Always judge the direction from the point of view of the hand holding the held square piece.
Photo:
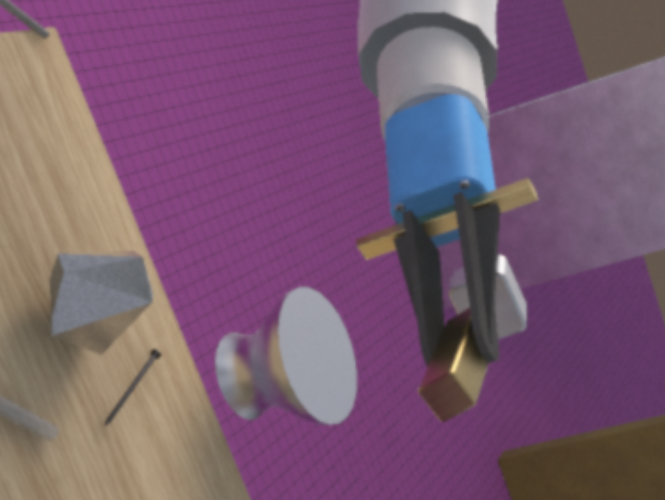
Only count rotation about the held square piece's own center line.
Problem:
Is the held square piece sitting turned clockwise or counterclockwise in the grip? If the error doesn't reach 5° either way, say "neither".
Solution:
Clockwise

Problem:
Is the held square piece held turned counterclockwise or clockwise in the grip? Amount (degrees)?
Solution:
13° clockwise
